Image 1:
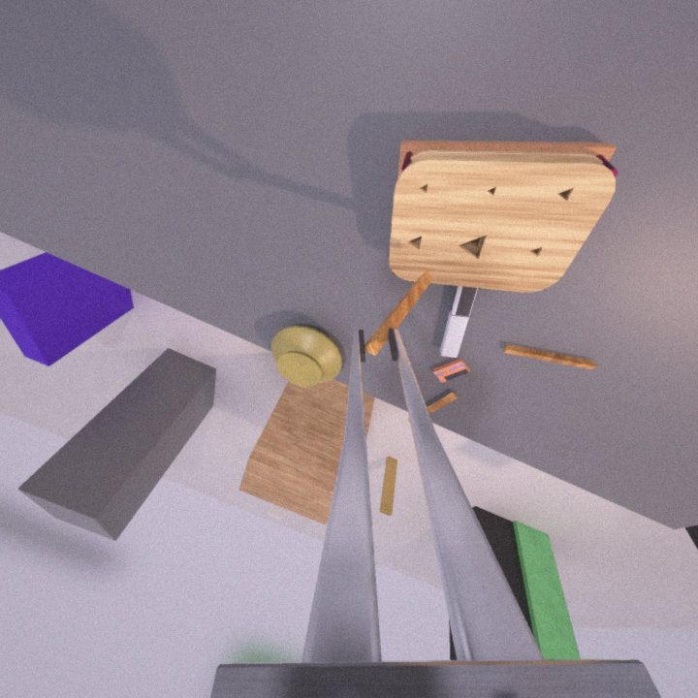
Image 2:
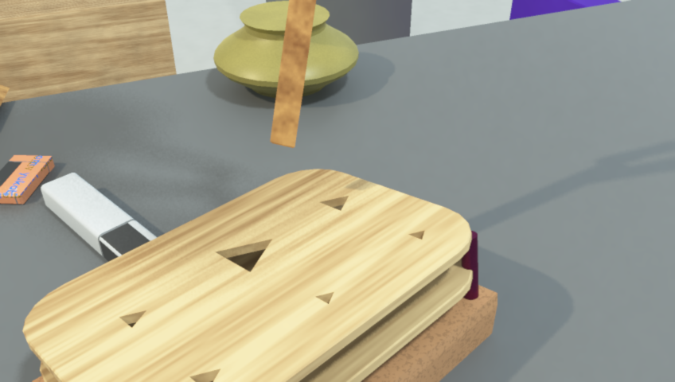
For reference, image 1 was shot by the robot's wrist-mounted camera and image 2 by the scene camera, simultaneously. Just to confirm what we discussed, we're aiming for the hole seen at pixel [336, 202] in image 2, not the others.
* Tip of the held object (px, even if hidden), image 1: [427, 274]
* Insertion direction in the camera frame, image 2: [0.12, 0.88, 0.46]
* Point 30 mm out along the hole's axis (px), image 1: [412, 268]
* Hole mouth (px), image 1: [416, 242]
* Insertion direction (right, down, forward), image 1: [0.23, -0.75, 0.62]
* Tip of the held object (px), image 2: [285, 144]
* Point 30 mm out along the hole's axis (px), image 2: [325, 117]
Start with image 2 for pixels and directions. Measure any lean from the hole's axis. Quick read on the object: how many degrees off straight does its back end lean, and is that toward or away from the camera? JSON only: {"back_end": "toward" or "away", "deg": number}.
{"back_end": "away", "deg": 12}
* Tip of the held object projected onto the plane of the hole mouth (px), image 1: [428, 255]
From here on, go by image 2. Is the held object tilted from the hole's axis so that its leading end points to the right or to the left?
Left
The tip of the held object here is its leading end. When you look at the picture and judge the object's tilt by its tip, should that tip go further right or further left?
The tip should go further right.
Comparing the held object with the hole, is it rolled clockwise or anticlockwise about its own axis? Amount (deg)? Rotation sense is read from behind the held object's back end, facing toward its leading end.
27° anticlockwise
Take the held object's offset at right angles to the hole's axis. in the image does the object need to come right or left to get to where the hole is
right
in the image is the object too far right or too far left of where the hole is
too far left
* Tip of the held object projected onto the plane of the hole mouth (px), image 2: [295, 207]
